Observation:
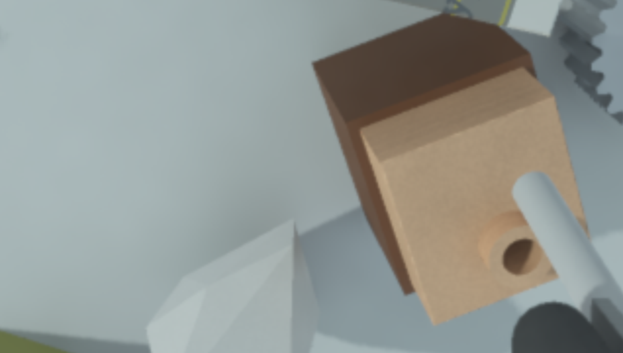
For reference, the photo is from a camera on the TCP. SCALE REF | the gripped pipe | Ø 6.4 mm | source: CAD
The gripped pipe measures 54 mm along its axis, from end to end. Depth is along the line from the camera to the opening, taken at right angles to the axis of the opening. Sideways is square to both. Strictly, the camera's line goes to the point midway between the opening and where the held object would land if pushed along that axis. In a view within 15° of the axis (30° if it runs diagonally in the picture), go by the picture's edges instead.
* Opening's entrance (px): (522, 257)
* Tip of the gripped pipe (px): (532, 188)
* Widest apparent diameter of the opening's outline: 41 px
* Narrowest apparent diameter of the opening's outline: 34 px
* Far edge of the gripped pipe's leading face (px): (542, 201)
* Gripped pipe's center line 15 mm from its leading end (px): (565, 243)
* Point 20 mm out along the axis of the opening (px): (564, 314)
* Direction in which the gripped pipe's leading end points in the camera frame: [-0.15, -0.53, 0.84]
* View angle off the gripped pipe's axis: 38°
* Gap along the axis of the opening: 11.8 mm
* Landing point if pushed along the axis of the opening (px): (507, 160)
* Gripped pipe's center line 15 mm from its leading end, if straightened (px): (567, 230)
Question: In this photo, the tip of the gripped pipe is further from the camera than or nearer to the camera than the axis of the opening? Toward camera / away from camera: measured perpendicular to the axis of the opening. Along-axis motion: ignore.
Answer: Nearer
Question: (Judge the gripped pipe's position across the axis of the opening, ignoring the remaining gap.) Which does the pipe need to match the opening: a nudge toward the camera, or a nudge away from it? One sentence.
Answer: It needs a nudge away from the camera.
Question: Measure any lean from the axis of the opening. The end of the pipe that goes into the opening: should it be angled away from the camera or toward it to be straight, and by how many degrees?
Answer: Away from the camera, 7°
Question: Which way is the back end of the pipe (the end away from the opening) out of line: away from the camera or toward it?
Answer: Away from the camera
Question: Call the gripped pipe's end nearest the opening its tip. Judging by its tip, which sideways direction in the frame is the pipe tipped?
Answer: Right
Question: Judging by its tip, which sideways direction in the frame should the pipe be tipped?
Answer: Left
